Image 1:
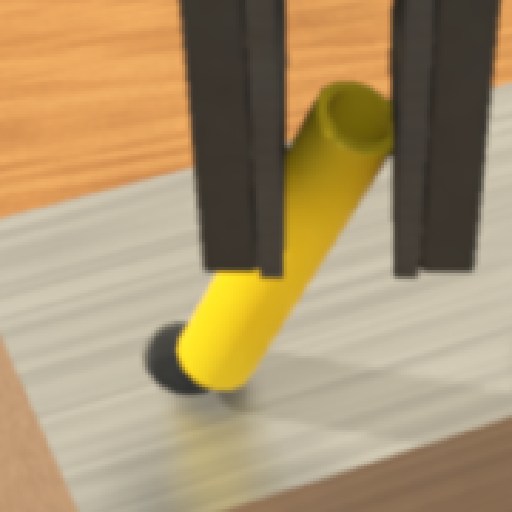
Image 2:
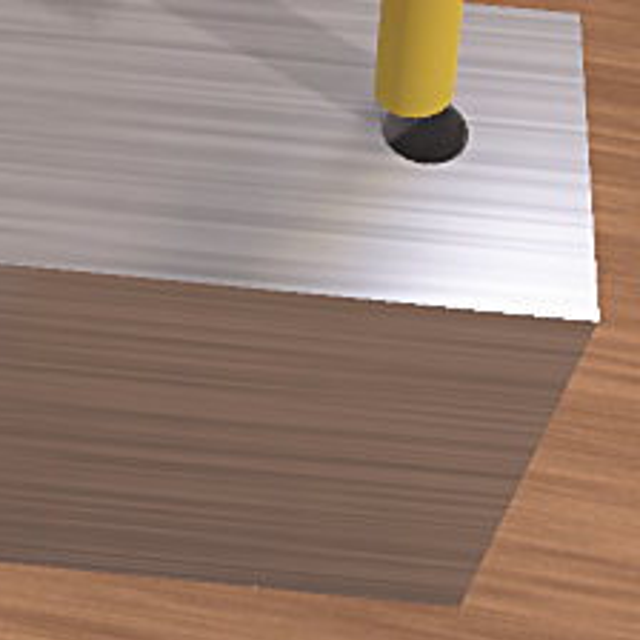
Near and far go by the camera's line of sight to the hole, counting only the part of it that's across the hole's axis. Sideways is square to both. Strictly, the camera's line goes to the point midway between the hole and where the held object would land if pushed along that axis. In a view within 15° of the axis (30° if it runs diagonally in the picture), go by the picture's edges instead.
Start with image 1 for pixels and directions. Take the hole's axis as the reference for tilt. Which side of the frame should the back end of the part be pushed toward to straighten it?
Left

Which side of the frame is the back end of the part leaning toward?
Right

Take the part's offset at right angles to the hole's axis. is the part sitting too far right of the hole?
yes

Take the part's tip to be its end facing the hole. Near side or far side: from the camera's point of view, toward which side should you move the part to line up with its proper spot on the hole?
Far side
